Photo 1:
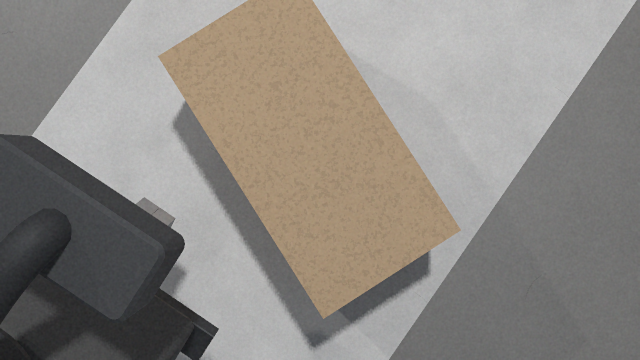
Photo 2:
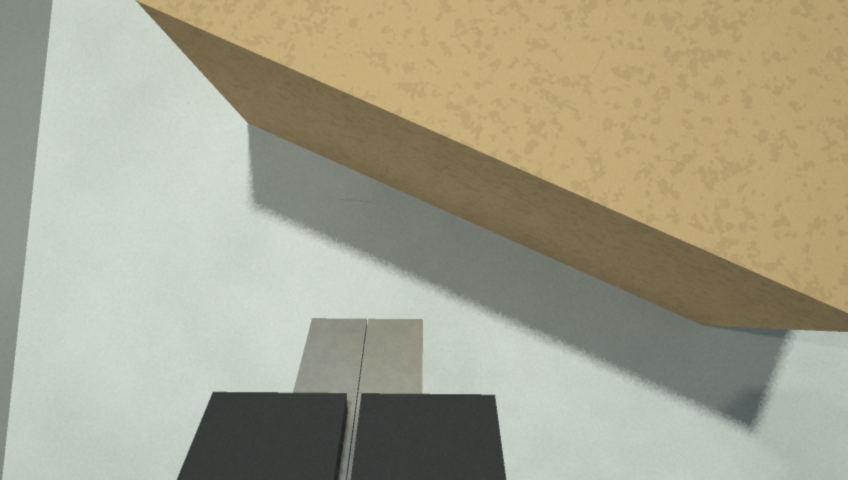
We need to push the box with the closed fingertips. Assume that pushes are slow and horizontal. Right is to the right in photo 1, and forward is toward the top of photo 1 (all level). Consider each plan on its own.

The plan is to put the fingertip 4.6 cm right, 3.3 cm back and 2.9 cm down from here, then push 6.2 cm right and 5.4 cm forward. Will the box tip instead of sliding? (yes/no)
no

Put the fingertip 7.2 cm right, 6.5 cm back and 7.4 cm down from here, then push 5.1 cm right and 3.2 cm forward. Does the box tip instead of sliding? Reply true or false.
false

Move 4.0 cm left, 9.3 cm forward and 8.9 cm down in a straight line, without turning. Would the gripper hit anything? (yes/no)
no

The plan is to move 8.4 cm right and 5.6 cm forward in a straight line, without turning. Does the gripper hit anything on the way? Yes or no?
No
